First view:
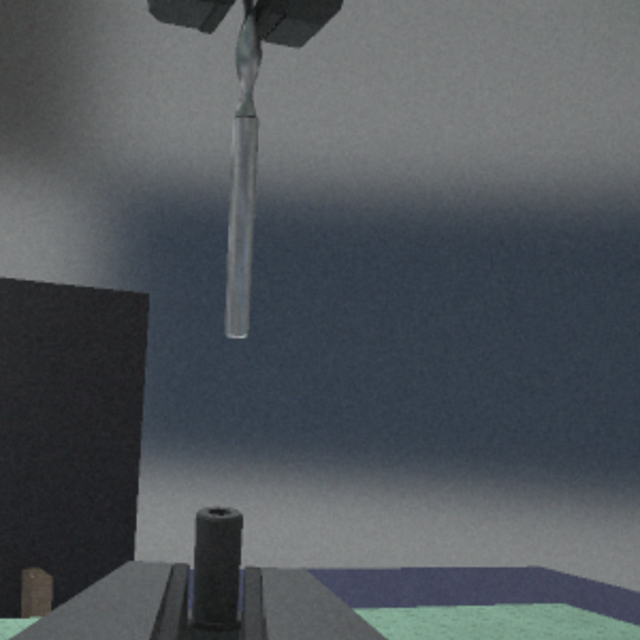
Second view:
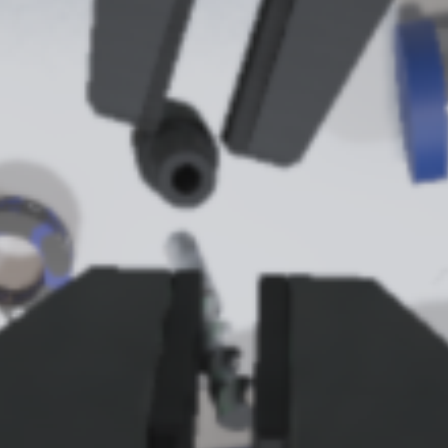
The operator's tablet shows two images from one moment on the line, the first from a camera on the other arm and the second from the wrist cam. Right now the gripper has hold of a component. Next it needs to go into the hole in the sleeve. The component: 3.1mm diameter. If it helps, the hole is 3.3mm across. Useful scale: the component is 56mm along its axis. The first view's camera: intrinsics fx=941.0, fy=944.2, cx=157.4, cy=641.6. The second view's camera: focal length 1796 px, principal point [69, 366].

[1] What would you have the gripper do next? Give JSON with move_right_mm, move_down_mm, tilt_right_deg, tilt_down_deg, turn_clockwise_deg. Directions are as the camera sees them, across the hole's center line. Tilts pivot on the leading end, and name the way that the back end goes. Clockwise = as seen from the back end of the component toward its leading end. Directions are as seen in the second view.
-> {"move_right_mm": 1.8, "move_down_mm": -2.7, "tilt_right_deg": -1, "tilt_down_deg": 0, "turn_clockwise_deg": 0}
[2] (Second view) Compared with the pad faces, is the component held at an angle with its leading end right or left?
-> left
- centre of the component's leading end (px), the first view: [236, 336]
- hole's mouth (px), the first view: [219, 512]
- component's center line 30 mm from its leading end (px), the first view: [248, 68]
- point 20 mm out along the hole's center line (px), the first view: [227, 359]
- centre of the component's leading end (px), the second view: [180, 246]
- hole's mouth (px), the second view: [186, 179]
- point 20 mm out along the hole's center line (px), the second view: [199, 212]
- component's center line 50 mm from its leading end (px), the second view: [233, 394]
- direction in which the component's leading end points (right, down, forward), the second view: [-0.01, -0.25, 0.97]
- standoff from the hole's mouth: 22 mm
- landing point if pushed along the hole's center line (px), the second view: [168, 205]
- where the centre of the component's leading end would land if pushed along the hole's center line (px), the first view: [227, 506]
